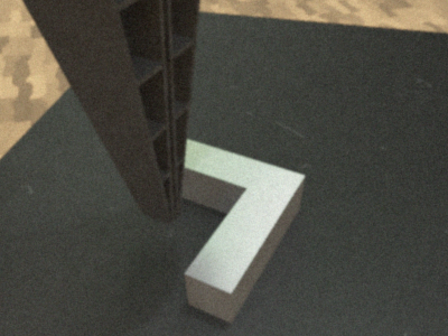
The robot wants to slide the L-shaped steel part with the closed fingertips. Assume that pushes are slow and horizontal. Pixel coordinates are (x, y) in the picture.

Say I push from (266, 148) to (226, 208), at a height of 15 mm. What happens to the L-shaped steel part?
It slides along with almost no turn.
